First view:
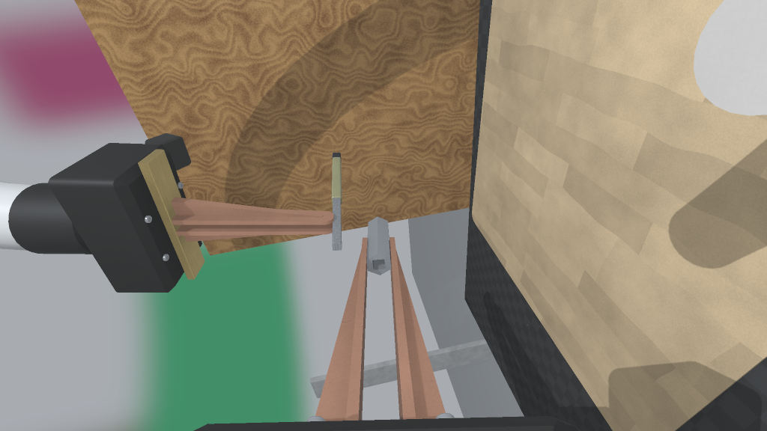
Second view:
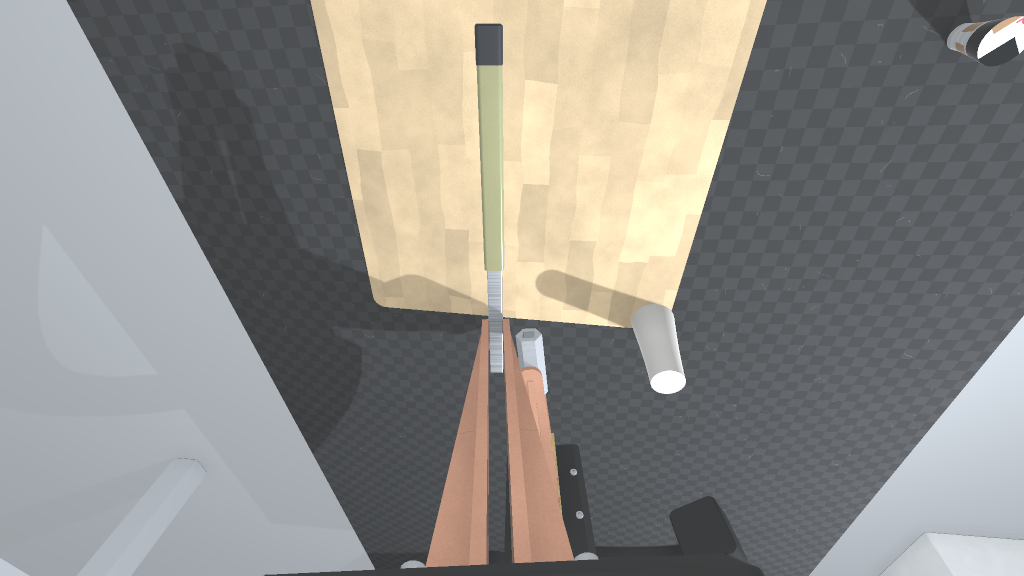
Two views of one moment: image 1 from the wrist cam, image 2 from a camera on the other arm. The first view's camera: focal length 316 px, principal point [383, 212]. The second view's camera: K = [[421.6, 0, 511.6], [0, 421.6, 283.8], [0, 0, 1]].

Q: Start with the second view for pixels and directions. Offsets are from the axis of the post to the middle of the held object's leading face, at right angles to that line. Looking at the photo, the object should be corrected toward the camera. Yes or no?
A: Yes
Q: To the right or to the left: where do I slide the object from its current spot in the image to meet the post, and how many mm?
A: To the left, 16.9 mm
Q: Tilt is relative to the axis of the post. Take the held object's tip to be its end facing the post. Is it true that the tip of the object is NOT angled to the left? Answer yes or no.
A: no
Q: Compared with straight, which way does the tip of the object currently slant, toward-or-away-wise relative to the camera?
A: Away from the camera
